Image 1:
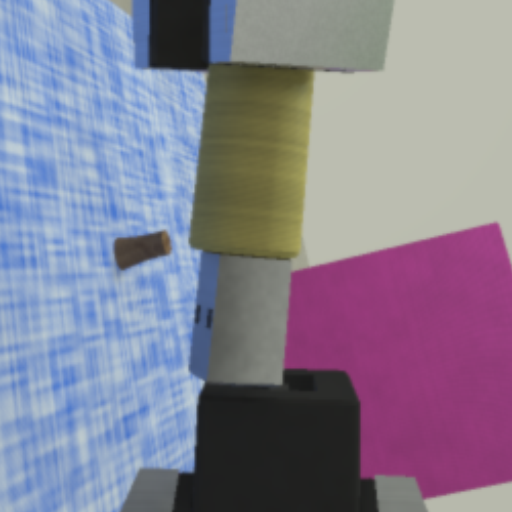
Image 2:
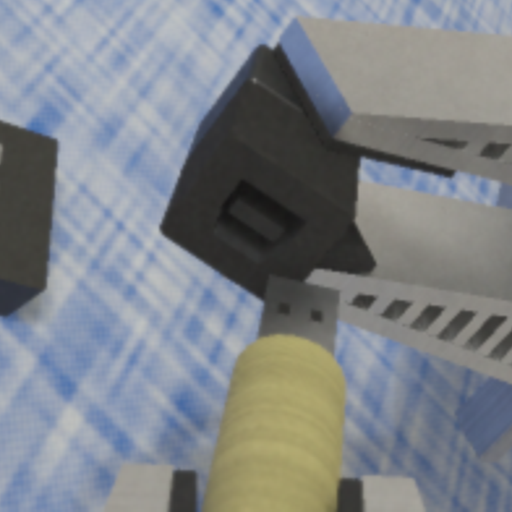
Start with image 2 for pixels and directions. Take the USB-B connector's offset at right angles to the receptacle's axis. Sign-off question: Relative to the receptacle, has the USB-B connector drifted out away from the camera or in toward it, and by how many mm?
Out away from the camera, 8.2 mm
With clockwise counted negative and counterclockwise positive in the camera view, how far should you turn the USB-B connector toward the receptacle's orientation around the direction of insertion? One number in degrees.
-24.7°
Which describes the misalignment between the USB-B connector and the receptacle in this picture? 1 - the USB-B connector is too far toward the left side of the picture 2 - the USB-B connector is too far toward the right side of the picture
2
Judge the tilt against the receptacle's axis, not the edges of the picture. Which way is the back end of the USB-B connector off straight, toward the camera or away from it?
Toward the camera, by 3.7°.
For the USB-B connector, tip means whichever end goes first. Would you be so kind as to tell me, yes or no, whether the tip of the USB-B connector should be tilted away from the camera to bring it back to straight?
No
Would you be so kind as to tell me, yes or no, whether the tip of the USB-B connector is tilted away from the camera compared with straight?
Yes
